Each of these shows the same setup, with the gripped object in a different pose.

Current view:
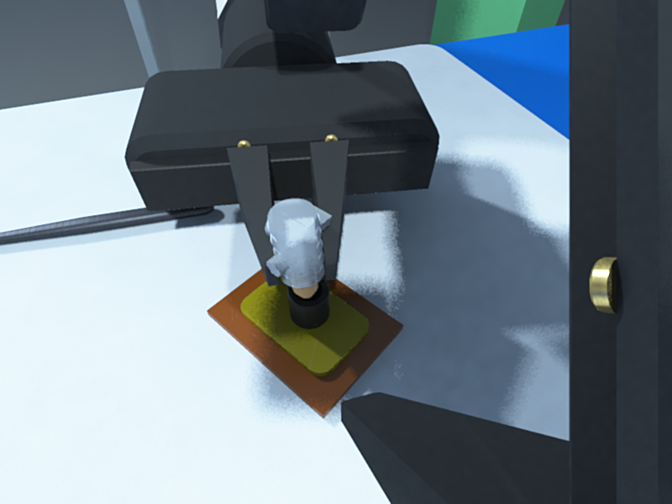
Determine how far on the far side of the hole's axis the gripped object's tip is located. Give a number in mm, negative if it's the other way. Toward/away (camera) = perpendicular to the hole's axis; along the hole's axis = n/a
-2
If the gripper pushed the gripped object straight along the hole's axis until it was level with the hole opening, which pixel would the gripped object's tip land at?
x=306, y=293
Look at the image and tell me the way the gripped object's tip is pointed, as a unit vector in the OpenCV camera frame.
[0.05, 0.67, 0.74]

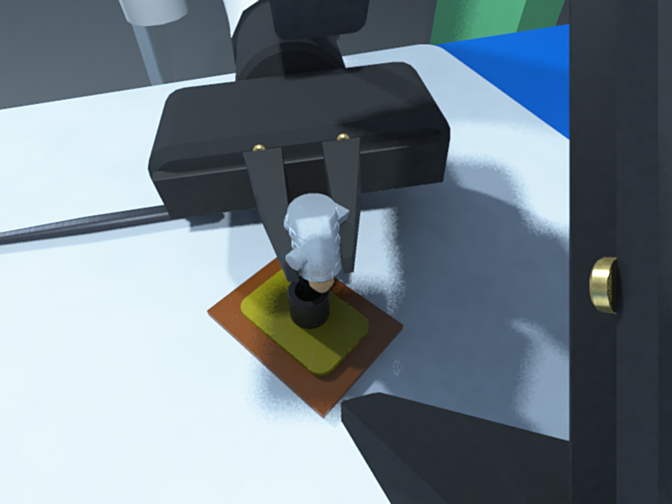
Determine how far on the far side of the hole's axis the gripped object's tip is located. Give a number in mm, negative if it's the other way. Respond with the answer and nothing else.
1
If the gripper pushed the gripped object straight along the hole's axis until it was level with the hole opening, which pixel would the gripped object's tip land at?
x=322, y=287
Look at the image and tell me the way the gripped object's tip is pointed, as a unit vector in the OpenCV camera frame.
[0.06, 0.67, 0.74]

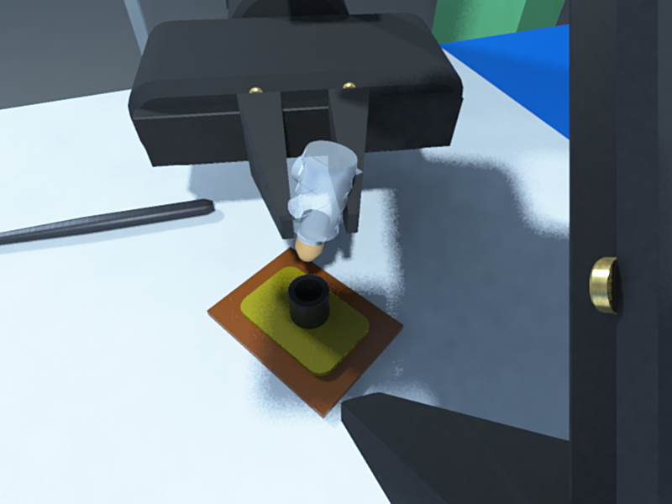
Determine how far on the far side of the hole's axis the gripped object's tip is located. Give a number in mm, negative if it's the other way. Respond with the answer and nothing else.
0
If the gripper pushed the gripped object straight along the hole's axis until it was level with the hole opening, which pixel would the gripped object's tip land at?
x=308, y=289
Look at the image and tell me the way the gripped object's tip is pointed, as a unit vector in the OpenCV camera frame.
[-0.23, 0.74, 0.63]
